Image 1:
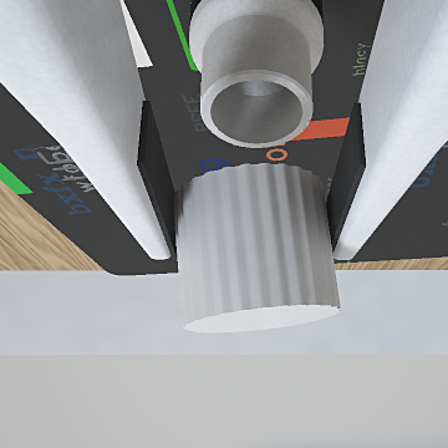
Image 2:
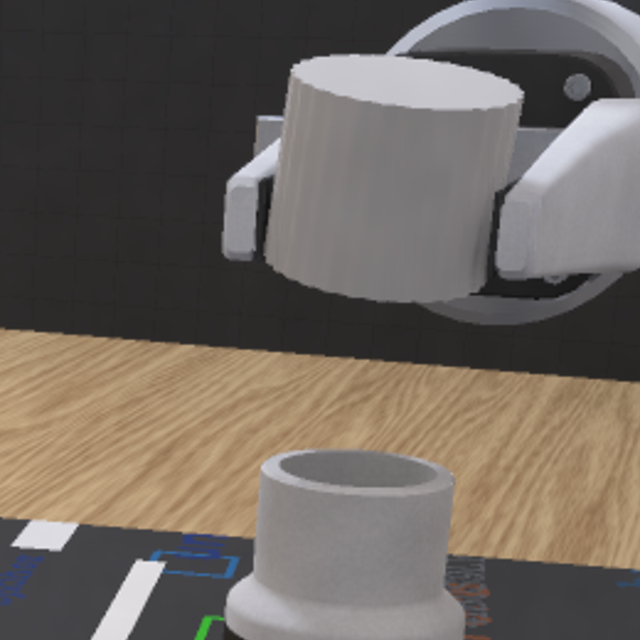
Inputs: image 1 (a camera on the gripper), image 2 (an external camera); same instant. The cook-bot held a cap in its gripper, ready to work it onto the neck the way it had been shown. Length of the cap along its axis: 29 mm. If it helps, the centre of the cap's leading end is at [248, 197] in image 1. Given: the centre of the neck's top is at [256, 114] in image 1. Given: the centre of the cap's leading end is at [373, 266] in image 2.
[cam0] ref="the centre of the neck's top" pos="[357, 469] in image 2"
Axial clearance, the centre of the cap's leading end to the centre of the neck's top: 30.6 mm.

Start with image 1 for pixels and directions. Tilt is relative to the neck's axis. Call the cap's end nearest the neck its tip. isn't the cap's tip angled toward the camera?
yes
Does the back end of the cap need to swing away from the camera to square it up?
No
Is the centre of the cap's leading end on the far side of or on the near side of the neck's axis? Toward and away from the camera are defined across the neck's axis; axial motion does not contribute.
near side
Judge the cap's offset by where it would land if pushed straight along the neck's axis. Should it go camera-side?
No.
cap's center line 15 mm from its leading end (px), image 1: [255, 260]
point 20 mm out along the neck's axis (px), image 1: [256, 179]
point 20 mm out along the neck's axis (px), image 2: [369, 342]
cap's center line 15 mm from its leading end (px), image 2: [390, 171]
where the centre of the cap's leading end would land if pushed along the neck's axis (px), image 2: [356, 456]
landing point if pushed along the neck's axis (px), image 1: [248, 90]
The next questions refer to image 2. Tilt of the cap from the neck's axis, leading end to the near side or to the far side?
far side
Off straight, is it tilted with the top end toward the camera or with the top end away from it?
Top toward
